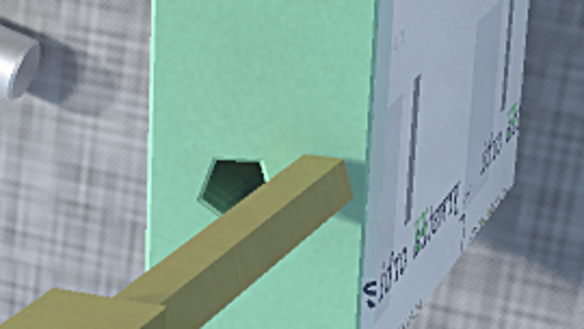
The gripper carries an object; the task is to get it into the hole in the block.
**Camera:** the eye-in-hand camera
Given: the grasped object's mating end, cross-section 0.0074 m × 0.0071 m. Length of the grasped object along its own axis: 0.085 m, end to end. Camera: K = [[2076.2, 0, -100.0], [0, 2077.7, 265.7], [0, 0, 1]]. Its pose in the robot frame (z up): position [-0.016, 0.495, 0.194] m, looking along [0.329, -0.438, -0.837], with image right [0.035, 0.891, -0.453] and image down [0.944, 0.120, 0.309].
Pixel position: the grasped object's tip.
[322, 183]
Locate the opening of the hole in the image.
[236, 190]
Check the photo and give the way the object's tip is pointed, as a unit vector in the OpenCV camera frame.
[0.49, -0.29, 0.82]
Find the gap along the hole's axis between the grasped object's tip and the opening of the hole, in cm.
0.11 cm
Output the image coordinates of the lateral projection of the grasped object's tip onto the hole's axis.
[235, 193]
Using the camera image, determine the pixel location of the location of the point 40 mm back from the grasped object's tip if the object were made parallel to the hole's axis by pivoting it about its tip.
[306, 307]
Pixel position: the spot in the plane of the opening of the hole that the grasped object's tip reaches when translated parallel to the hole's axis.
[323, 180]
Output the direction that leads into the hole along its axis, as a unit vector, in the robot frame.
[0.00, -0.24, -0.97]
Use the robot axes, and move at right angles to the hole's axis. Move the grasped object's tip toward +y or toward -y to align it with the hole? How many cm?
-y, 0.94 cm
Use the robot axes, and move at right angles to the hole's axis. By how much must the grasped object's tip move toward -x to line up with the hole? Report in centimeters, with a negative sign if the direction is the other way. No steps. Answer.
-0.16
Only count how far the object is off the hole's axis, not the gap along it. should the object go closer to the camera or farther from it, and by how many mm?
farther from the camera, 3.1 mm
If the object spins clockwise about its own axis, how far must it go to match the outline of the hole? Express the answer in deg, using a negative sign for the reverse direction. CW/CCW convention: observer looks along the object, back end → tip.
0
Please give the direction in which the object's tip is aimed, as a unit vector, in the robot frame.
[0.02, 0.04, -1.00]
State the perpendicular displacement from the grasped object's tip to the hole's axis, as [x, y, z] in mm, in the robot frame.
[1.6, -9.4, 2.3]
